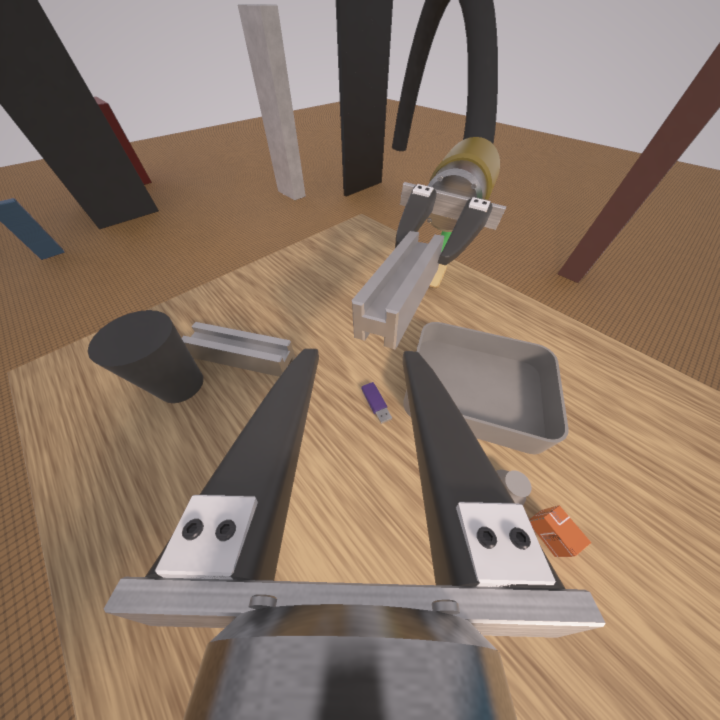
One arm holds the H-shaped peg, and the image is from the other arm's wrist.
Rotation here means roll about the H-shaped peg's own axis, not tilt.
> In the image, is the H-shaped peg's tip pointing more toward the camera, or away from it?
toward

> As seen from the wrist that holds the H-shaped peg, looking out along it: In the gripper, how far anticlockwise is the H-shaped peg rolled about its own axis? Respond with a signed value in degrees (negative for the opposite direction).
-7

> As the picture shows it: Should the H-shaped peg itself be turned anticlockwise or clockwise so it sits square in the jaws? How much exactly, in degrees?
7° clockwise

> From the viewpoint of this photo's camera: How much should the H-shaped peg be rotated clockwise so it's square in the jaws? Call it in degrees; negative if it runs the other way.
7

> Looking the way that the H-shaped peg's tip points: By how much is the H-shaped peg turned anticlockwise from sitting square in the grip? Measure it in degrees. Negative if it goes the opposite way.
-7
